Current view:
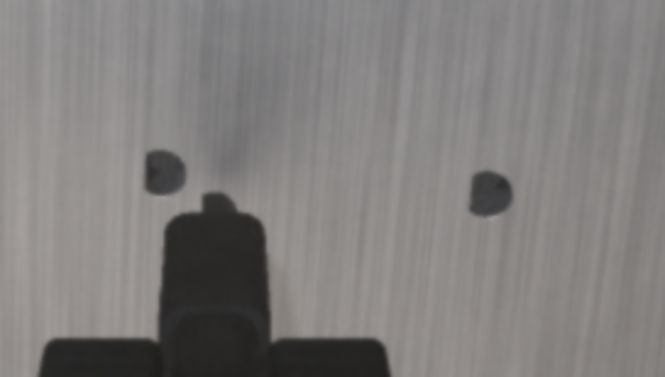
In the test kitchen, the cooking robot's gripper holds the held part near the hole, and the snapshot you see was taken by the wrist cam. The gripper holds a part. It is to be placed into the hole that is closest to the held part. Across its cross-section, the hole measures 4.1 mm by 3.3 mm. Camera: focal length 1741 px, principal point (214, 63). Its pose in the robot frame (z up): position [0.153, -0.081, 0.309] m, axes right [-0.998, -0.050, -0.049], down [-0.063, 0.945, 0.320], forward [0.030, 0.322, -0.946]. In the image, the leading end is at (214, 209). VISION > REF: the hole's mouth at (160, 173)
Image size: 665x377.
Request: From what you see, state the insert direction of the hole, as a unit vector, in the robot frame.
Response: [0.00, 0.00, -1.00]

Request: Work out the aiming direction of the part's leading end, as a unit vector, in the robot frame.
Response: [0.05, 0.02, -1.00]

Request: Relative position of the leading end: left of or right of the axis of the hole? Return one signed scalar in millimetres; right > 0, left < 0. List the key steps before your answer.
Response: Leading end at (214, 209), hole at (160, 173)
Gap along the axis ≈ 4.0 mm
Pushed straight in, it lands at (217, 190)
Its miss has a component of 58.2 px right
Scale that way ≈ 12.05 px/mm
Offset = 58.2 / 12.05 = 4.8 mm
Answer: +4.8

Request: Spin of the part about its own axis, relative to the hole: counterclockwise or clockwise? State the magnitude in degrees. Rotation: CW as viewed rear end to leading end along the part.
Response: 3° counterclockwise

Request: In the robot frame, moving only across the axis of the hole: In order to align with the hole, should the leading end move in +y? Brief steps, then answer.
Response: Move right ≈ -4.8 mm, along [-0.99, 0.10, 0.00]
Move away from the camera ≈ -0.6 mm, along [0.10, 0.99, 0.00]
y: -4.8 × 0.1 + -0.6 × 0.99 = -1.1 mm
Answer: no

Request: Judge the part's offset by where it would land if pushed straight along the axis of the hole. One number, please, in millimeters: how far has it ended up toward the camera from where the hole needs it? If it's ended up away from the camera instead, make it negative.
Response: -0.6 mm

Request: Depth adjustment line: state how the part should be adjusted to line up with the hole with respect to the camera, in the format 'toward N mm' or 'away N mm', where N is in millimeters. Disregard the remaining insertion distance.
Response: toward 0.6 mm

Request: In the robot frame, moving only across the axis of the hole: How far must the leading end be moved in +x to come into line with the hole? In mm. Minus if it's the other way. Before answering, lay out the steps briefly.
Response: Move right ≈ -4.8 mm, along [-0.99, 0.10, 0.00]
Move away from the camera ≈ -0.6 mm, along [0.10, 0.99, 0.00]
x: -4.8 × -0.99 + -0.6 × 0.1 = 4.7 mm
Answer: +4.7
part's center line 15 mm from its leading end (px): (214, 288)
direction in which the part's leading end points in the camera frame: [0.00, -0.30, 0.95]
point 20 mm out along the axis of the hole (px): (138, 279)
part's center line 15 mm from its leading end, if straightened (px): (204, 291)
